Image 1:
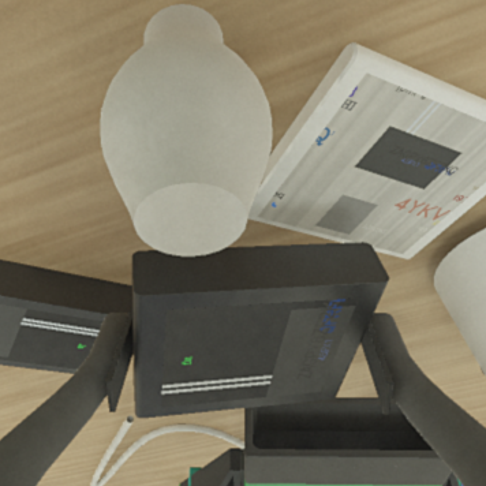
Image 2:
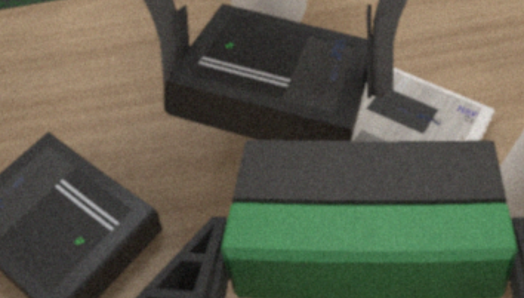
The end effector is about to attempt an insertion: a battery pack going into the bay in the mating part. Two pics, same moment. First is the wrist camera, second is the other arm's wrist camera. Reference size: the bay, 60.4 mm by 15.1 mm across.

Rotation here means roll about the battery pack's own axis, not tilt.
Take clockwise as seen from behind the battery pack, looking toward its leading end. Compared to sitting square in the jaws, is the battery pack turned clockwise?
No
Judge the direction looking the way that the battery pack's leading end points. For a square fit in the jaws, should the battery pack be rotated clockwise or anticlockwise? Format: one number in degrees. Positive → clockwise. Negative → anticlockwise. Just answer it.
11
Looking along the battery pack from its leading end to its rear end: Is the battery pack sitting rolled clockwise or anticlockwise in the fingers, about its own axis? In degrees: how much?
11 deg clockwise
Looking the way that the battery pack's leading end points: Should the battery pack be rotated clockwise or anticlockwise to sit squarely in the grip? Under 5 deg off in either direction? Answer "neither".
Clockwise
